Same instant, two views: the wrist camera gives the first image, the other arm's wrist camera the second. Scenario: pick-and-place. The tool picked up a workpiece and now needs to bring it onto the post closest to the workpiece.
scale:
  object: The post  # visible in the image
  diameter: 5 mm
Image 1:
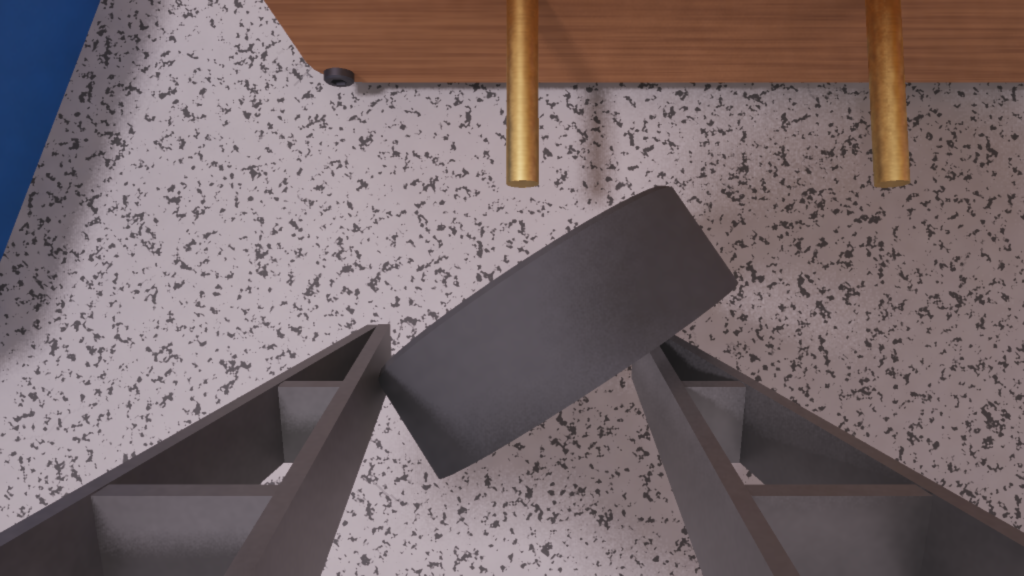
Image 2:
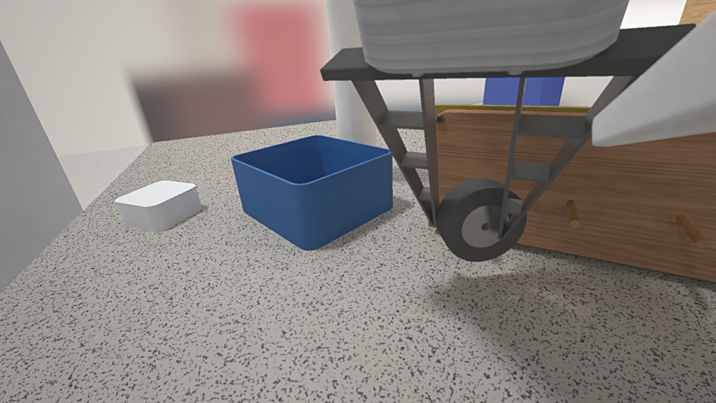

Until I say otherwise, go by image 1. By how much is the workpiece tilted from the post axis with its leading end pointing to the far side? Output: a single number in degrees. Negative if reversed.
0
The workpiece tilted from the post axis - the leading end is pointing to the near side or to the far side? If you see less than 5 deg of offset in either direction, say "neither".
neither
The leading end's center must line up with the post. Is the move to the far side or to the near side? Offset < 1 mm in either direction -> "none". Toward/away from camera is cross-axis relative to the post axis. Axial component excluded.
Far side
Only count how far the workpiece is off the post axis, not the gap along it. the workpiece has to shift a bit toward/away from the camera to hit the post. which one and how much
away, 2.9 mm
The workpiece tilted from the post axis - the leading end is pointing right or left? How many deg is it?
Left, 33 deg
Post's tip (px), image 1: (522, 184)
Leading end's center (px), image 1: (523, 283)
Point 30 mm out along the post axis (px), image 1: (522, 382)
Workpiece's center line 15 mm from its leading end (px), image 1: (580, 369)
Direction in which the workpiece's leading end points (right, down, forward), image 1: [-0.55, -0.83, 0.10]
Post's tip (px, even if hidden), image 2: (477, 208)
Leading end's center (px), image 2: (473, 214)
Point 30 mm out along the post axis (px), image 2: (468, 228)
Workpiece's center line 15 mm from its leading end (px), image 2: (484, 225)
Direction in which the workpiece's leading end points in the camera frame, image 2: [-0.09, -0.41, 0.91]
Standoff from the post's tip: 15.5 mm
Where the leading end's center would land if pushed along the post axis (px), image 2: (477, 204)
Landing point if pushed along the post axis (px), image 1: (523, 179)
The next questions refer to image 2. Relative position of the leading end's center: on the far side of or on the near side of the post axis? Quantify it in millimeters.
Near side, 2.8 mm
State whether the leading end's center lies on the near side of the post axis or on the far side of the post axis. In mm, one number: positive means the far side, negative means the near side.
-2.8
